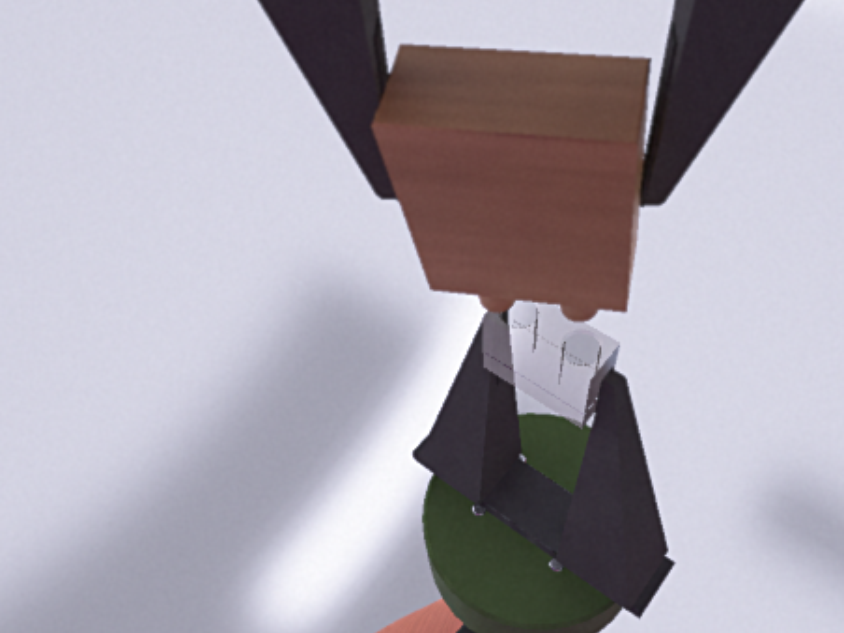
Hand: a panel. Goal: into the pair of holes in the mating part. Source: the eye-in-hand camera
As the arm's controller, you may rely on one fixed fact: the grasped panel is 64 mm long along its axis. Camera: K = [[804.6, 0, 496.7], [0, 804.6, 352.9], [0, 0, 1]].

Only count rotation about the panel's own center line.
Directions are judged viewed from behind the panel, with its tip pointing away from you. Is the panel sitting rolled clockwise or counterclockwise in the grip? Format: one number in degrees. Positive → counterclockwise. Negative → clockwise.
-9
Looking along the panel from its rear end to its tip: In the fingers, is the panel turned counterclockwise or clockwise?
clockwise
